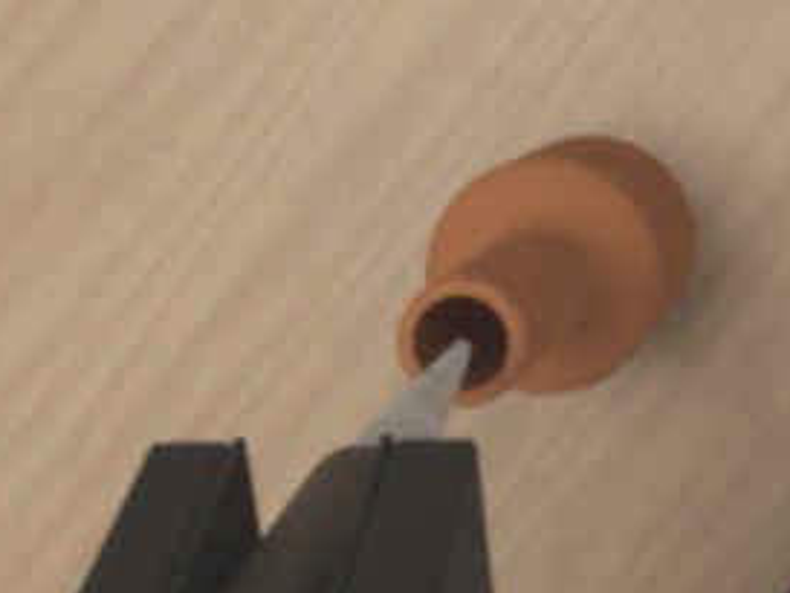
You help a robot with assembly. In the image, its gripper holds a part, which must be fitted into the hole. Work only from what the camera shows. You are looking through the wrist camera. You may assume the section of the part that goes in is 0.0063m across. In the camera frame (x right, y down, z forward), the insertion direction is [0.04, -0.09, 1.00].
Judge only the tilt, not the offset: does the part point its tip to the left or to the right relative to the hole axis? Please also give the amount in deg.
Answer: left, 1°
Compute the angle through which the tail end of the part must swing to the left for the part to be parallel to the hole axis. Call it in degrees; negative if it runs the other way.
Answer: 1
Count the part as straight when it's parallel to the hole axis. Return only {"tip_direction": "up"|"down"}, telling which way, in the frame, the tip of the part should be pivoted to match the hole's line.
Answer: {"tip_direction": "down"}
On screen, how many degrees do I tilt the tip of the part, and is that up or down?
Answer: 7°, down
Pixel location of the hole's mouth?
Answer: [460, 343]
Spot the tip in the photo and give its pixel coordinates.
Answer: [462, 348]
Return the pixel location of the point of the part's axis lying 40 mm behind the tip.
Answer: [341, 539]
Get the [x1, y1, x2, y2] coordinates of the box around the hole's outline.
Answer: [411, 294, 509, 391]
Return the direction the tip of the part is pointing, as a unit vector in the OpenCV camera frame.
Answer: [0.02, -0.21, 0.98]
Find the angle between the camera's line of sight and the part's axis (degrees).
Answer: 19°
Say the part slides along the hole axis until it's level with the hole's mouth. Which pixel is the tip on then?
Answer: [468, 343]
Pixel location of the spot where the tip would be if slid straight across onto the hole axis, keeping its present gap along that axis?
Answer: [453, 348]
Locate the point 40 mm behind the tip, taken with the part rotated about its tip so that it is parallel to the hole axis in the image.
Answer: [324, 459]
